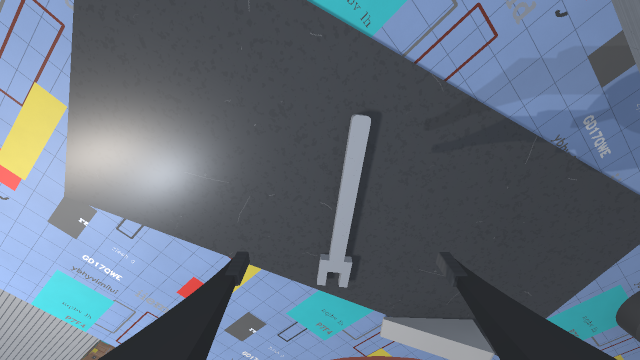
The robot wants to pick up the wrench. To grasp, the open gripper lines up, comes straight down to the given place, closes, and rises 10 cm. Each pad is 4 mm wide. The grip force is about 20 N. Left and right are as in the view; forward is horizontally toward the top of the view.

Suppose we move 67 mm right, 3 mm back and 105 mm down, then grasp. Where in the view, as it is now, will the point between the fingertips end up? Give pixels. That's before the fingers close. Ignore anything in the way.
(404, 183)

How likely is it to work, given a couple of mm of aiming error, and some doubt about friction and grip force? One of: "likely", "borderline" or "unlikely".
unlikely
